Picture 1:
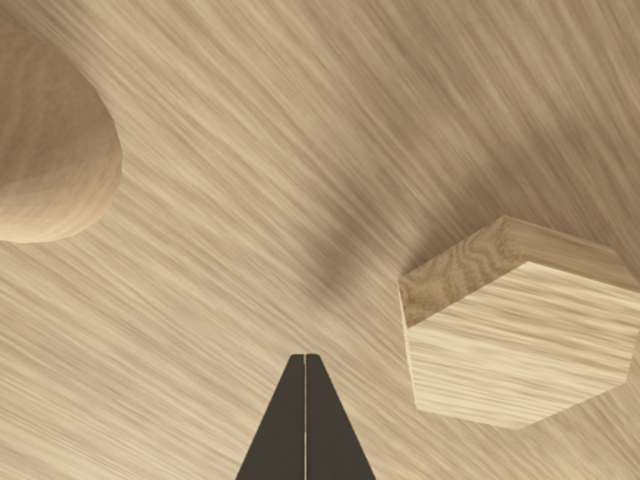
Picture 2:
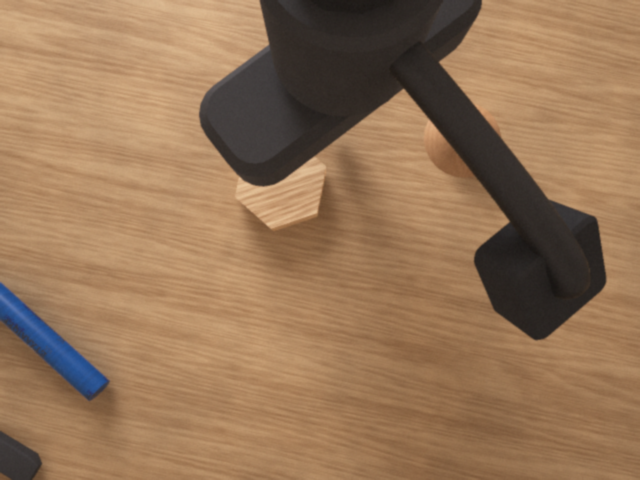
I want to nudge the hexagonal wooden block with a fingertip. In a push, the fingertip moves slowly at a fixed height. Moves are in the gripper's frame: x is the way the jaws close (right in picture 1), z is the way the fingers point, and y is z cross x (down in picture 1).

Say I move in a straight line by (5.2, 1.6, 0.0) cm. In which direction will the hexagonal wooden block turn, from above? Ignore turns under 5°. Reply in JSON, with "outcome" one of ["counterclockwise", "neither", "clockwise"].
{"outcome": "counterclockwise"}

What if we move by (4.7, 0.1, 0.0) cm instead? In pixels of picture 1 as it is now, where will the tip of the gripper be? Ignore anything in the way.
(479, 360)

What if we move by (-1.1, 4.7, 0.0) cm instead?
(270, 458)

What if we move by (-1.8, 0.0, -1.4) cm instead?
(231, 404)
